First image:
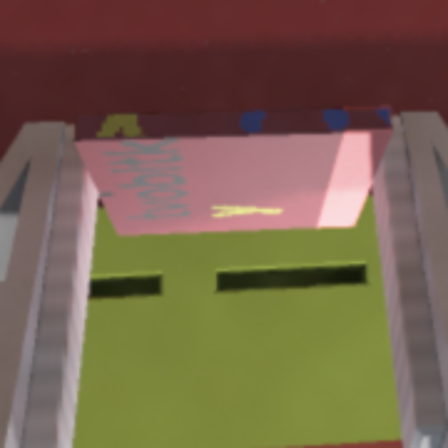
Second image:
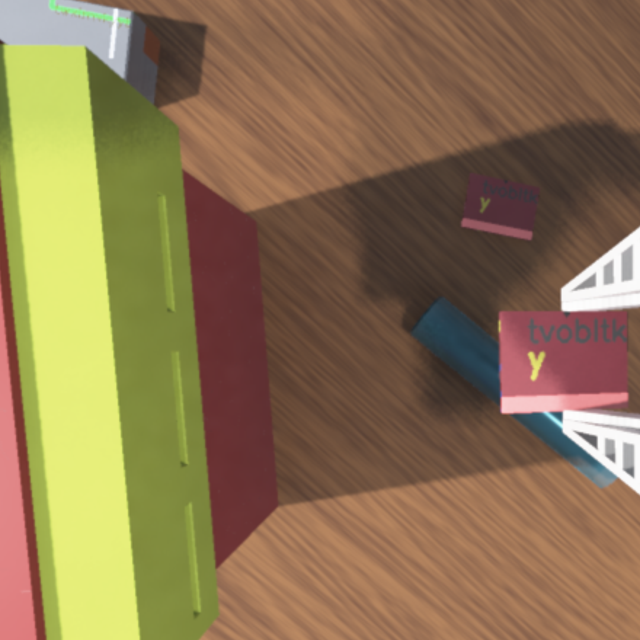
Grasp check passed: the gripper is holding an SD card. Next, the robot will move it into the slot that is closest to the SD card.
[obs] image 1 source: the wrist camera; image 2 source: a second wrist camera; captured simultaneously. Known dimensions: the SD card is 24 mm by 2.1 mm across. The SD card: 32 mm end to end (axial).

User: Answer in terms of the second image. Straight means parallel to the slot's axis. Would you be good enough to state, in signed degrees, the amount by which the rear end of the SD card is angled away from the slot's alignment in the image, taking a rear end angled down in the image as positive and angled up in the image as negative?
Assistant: +2°

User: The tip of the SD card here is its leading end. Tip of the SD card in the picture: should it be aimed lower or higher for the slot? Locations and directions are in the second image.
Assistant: lower

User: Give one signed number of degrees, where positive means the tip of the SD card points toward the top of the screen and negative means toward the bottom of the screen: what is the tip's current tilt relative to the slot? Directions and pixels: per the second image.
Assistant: 2

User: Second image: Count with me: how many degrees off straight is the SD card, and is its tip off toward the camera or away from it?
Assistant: 5 degrees, toward the camera.

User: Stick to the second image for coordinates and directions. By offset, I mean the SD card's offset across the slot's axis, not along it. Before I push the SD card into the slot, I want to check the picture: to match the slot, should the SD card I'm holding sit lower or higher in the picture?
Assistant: lower

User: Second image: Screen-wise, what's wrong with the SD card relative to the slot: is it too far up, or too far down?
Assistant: It's too far up on the screen.

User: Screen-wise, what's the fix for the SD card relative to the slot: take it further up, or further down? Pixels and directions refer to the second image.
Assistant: Take it further down on the screen.

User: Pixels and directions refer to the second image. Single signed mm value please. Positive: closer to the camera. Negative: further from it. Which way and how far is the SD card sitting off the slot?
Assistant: 0.6

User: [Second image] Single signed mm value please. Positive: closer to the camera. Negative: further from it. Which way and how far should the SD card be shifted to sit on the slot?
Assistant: -0.6
